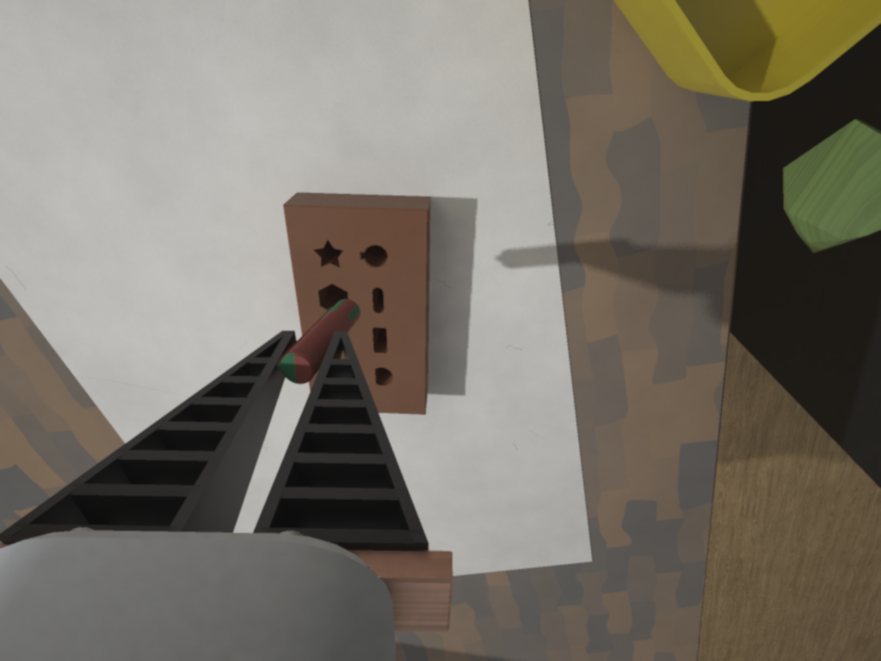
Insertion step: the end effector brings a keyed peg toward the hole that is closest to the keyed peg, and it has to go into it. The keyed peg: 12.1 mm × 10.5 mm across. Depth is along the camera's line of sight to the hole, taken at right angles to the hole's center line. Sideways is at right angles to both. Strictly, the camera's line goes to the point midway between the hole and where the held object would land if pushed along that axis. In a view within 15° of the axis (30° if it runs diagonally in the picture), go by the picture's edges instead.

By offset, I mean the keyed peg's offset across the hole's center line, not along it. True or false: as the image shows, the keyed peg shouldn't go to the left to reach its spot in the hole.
True

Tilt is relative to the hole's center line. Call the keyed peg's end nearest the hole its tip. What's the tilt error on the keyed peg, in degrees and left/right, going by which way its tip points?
8° right

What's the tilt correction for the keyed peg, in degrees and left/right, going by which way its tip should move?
8° left

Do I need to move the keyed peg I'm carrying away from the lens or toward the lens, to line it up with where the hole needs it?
I need to move it toward the lens.

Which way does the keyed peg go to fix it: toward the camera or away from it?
Toward the camera, 7 mm.

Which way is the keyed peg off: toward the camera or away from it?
Away from the camera, 7 mm.

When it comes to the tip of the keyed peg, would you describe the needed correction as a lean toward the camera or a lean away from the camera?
Toward
